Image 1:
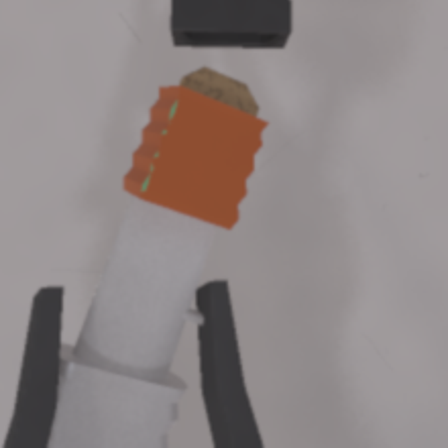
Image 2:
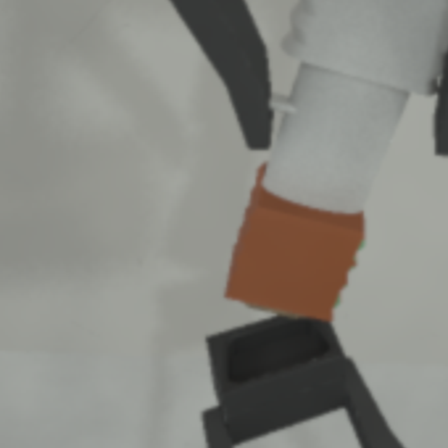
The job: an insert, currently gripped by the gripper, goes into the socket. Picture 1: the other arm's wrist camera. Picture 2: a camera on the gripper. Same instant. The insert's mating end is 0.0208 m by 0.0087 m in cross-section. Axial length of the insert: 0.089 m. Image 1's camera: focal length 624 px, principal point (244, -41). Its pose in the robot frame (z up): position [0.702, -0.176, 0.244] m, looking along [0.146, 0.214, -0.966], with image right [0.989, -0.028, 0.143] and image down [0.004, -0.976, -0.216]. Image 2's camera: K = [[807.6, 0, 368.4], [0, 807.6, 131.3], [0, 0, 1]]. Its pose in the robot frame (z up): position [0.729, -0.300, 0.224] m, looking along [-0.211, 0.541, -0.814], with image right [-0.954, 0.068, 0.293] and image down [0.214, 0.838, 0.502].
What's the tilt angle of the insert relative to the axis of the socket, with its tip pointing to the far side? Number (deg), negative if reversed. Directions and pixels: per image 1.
-2

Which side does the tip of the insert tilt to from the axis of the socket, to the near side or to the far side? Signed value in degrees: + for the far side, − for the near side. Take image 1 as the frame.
-2

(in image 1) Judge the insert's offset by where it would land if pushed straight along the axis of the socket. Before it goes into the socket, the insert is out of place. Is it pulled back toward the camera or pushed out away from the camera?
Pushed out

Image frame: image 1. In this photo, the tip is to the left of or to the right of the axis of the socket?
Left

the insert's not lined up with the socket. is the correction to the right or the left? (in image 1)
to the right

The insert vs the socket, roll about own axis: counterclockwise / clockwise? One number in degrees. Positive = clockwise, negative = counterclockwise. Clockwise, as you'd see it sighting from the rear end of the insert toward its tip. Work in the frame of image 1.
23

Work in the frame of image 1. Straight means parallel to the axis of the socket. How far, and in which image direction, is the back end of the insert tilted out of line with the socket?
18° to the left

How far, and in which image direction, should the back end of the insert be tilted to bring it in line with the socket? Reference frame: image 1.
18° to the right
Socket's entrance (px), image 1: (230, 40)
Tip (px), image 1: (222, 75)
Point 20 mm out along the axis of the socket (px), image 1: (228, 125)
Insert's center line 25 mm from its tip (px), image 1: (186, 178)
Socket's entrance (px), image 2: (275, 345)
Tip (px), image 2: (273, 305)
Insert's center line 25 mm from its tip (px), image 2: (304, 221)
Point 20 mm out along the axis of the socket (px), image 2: (271, 290)
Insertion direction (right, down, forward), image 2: [-0.04, 0.75, 0.66]
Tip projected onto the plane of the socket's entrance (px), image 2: (275, 325)
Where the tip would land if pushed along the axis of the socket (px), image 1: (223, 45)

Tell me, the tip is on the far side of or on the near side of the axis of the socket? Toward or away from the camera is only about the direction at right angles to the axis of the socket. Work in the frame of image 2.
Far side
